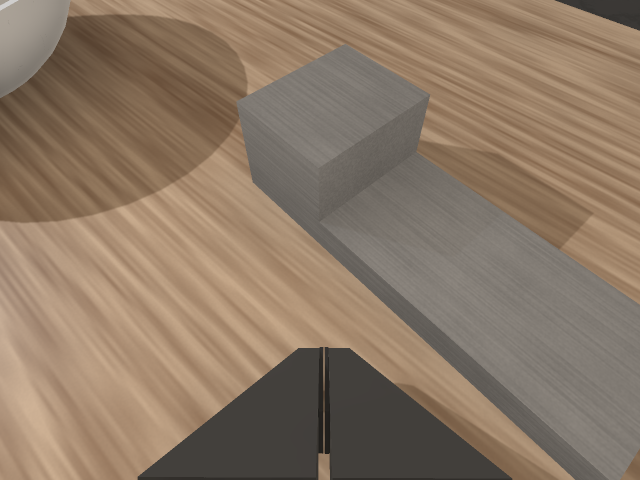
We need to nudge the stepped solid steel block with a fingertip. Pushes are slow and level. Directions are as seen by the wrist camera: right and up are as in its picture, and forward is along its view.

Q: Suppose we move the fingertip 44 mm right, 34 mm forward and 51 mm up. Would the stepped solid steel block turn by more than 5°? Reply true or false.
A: true
